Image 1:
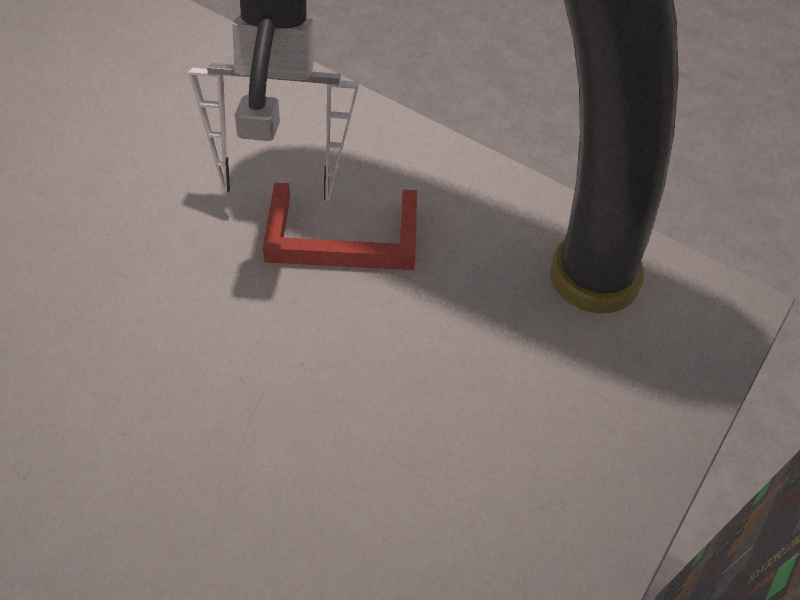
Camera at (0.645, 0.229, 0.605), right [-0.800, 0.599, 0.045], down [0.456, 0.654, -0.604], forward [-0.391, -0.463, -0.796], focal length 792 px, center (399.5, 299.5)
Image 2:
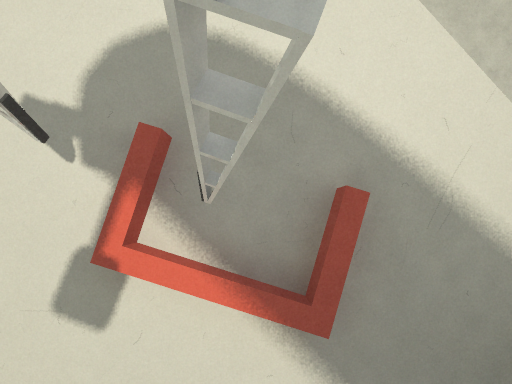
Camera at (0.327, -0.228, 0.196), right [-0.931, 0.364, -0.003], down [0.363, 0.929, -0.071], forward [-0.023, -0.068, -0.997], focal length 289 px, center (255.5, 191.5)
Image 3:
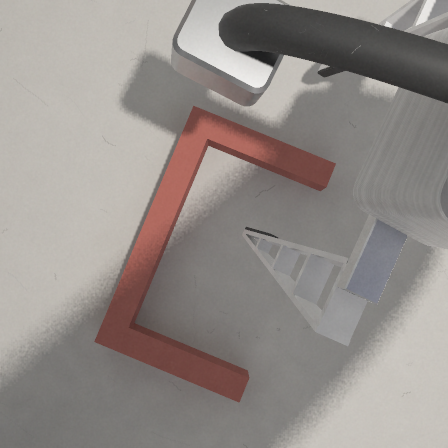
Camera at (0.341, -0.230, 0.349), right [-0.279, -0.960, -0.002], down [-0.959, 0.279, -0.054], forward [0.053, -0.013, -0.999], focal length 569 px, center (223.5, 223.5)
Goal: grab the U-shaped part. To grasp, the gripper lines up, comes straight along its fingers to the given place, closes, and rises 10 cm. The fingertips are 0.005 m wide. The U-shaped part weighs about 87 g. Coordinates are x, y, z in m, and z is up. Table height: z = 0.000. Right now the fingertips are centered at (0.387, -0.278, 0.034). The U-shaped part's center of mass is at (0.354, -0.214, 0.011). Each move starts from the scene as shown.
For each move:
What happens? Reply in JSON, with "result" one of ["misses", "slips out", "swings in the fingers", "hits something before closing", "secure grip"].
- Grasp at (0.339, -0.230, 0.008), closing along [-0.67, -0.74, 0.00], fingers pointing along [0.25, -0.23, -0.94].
{"result": "hits something before closing"}
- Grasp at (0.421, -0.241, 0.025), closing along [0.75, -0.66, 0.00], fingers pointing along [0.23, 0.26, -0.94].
{"result": "misses"}
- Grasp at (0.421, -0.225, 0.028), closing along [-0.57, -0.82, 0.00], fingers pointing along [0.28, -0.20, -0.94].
{"result": "misses"}
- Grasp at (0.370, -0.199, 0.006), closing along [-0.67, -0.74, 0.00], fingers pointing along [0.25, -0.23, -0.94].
{"result": "secure grip"}
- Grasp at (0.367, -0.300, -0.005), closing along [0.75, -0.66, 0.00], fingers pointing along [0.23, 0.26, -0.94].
{"result": "hits something before closing"}
